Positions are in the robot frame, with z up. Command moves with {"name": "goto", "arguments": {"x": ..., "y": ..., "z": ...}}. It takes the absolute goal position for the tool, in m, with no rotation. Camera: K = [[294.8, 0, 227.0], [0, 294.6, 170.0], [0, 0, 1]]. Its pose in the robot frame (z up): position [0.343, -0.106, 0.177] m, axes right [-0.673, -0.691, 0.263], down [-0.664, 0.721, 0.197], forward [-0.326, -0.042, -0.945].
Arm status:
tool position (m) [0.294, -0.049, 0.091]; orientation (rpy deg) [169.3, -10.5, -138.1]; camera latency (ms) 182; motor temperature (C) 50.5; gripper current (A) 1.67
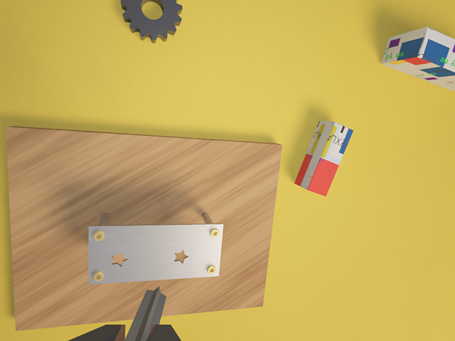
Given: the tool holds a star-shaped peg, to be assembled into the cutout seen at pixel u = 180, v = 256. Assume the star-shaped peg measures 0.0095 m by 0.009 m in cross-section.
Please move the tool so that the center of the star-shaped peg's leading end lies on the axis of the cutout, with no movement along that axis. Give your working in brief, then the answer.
Now at [0.294, -0.049, 0.091]
Move by [-0.019, -0.005, 0.000]
x: 0.294 - 0.019 = 0.275
y: -0.049 - 0.005 = -0.054
z: 0.091 + 0.000 = 0.091
=> {"name": "goto", "arguments": {"x": 0.275, "y": -0.054, "z": 0.091}}

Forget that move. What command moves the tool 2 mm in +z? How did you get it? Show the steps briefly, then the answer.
Now at [0.294, -0.049, 0.091]
Move by [0.000, 0.000, 0.002]
x: 0.294 + 0.000 = 0.294
y: -0.049 + 0.000 = -0.049
z: 0.091 + 0.002 = 0.093
=> {"name": "goto", "arguments": {"x": 0.294, "y": -0.049, "z": 0.093}}

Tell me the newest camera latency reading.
182 ms
